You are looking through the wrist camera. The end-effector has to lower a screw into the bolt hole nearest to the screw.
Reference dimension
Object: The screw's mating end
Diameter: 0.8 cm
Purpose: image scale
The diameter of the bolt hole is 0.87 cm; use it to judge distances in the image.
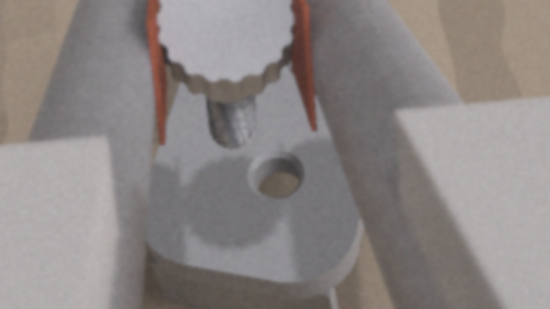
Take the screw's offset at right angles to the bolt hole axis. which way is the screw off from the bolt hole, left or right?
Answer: left
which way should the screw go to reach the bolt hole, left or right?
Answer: right
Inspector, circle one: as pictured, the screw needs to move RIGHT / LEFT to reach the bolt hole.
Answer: Right
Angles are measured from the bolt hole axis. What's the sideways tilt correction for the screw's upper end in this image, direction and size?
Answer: Left, 5°
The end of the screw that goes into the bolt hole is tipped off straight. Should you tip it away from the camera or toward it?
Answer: toward
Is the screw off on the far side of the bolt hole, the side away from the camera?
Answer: No
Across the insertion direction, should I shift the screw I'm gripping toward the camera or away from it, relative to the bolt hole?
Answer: I should shift it away from the camera.
